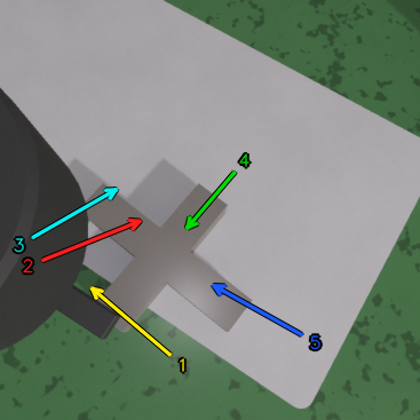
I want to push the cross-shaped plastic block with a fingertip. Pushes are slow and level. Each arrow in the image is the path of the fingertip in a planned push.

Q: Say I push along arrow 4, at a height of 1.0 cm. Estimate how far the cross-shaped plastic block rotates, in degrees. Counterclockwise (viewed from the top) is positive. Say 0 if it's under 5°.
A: 0
